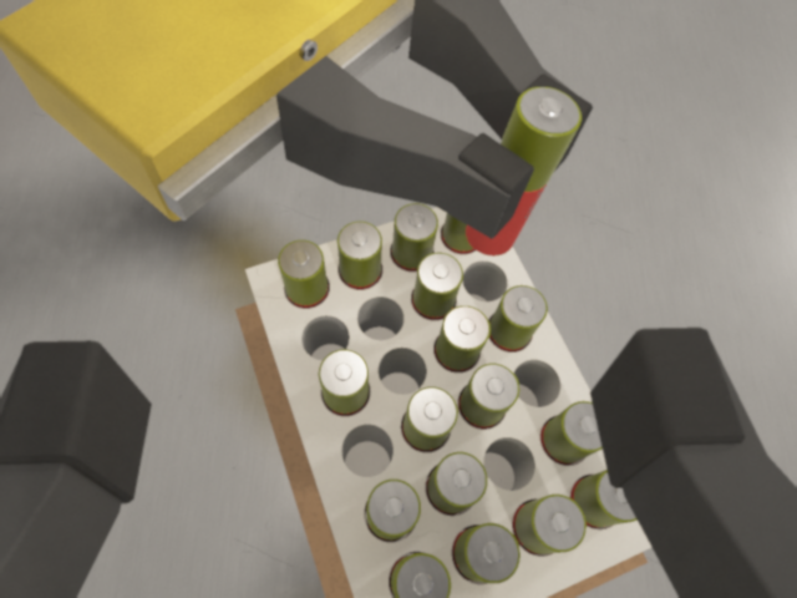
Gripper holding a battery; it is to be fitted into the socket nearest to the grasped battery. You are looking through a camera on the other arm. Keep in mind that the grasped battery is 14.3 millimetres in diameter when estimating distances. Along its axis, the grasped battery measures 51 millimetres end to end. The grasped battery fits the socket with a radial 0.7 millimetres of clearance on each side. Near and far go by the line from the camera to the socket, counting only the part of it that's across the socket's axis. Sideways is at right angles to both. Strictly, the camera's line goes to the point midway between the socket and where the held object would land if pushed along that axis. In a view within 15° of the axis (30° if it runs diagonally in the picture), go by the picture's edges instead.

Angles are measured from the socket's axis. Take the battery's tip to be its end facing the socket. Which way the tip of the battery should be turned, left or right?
It should be turned to the right.
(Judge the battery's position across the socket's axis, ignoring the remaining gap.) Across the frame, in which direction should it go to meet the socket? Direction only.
right
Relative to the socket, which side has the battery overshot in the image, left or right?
Left
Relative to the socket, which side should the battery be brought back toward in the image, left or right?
Right
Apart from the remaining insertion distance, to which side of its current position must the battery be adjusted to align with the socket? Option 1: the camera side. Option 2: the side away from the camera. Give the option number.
2
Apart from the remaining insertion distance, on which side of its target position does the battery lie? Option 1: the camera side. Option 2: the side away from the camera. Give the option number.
1
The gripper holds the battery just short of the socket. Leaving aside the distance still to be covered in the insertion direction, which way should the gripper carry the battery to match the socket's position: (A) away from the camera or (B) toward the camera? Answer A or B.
A
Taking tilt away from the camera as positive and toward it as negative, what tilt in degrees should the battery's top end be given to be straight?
-4.9°
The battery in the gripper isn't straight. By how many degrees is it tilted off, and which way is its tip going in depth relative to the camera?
4.9°, tip toward the camera
